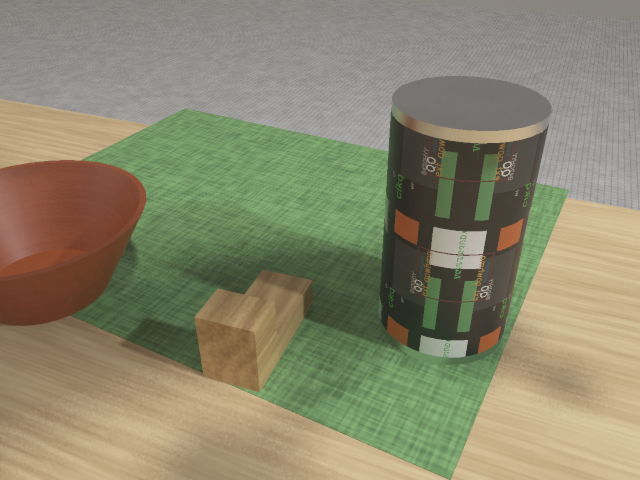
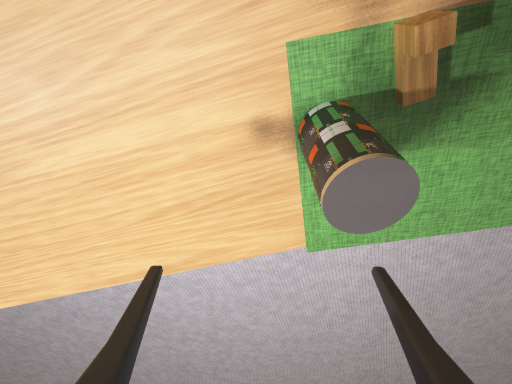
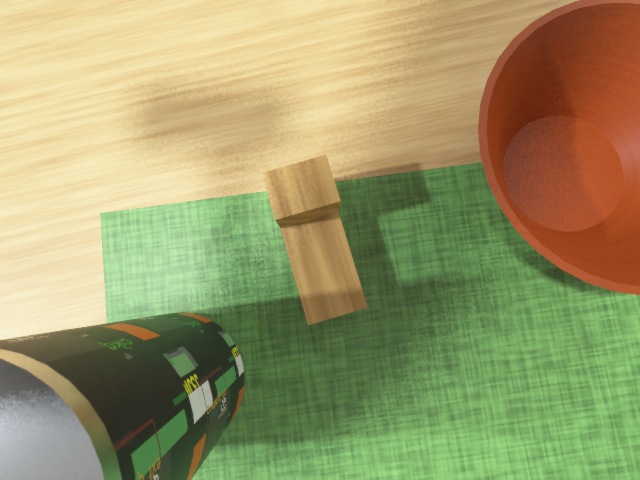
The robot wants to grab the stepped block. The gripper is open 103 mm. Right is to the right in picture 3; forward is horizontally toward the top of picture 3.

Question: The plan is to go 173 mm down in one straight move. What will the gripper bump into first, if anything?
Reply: The can
